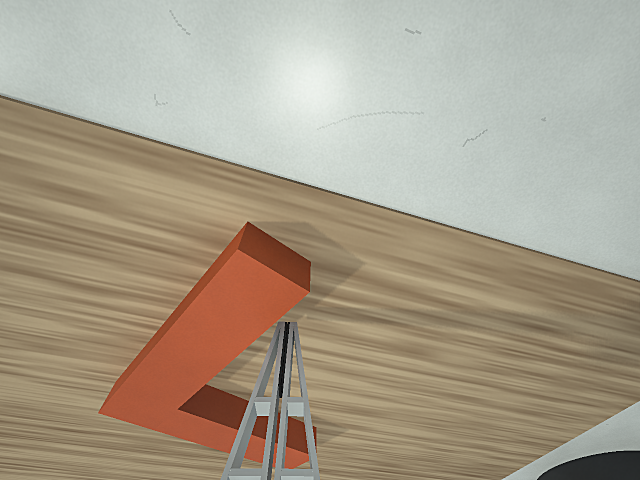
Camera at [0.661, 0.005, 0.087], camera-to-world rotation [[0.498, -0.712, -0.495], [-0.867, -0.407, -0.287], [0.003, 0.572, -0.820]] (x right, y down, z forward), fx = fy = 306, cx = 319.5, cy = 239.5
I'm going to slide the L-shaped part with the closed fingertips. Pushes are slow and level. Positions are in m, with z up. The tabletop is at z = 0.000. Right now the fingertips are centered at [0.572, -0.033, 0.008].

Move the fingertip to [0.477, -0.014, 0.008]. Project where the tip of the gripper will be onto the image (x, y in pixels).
[174, 418]

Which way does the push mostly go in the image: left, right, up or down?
left

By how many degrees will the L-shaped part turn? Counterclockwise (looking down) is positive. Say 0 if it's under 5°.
0

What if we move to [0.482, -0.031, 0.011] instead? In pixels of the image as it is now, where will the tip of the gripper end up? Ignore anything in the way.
[208, 429]
